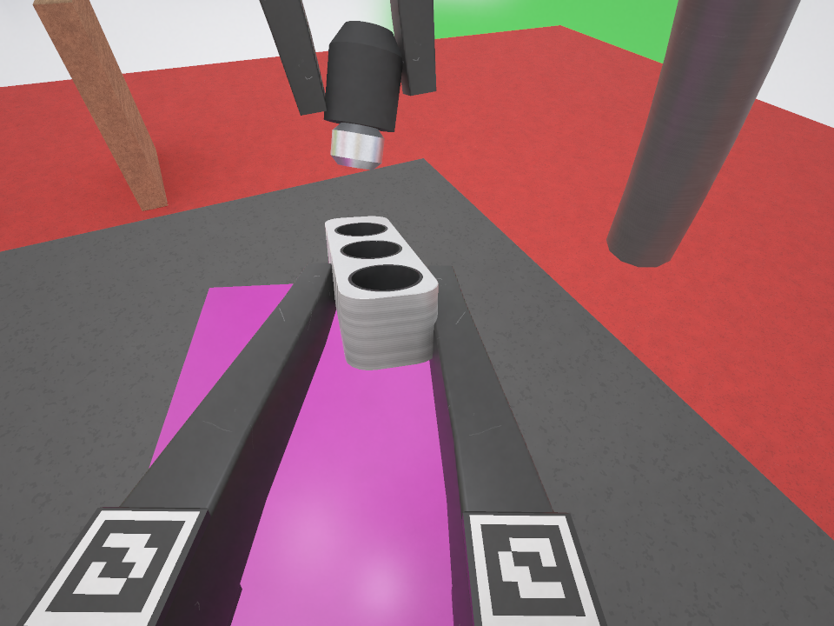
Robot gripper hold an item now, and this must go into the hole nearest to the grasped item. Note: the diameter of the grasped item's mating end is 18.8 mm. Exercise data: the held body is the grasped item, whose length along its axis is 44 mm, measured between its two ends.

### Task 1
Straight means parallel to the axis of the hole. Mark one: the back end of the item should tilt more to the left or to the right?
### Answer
left
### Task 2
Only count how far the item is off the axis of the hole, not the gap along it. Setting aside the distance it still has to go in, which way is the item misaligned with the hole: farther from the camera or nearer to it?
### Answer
Nearer
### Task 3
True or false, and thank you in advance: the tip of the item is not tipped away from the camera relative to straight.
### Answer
True
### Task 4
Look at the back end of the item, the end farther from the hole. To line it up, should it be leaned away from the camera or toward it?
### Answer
Toward it
